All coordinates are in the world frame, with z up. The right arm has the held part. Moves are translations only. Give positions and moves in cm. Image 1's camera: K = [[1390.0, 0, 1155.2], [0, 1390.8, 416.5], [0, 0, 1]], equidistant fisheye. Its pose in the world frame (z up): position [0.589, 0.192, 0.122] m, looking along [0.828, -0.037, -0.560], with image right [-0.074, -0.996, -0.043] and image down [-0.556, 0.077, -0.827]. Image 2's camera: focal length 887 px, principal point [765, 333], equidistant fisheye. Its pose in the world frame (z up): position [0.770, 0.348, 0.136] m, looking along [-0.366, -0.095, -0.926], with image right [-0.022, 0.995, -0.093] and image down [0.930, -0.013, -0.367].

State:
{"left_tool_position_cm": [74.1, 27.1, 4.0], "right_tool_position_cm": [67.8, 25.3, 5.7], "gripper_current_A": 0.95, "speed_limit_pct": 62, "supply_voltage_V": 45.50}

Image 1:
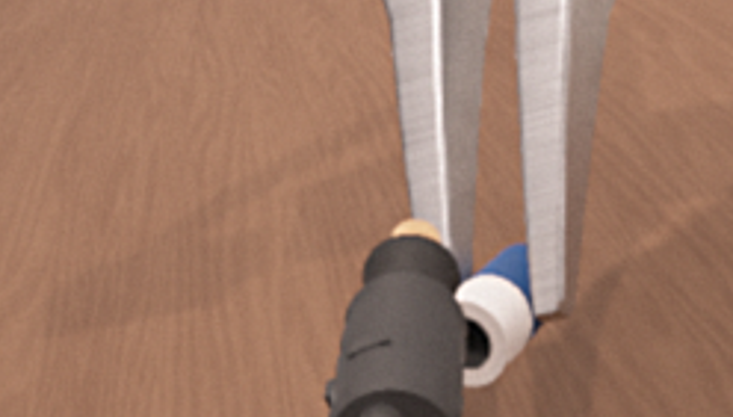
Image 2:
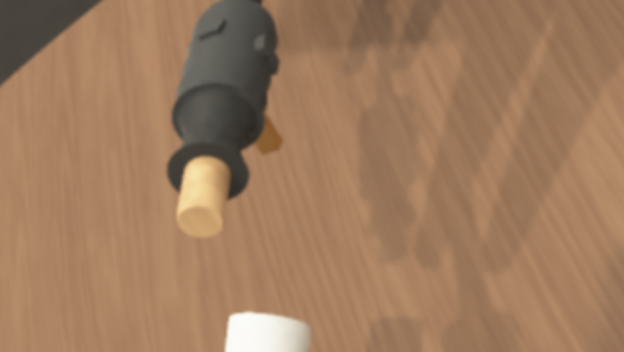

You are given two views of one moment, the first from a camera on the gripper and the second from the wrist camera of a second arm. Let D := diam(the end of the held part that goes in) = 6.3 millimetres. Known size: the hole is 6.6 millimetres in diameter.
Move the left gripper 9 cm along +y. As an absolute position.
[74.1, 36.1, 4.0]
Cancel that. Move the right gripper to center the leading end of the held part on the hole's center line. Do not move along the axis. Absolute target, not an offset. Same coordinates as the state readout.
[67.5, 25.4, 4.1]
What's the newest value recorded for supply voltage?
45.50 V
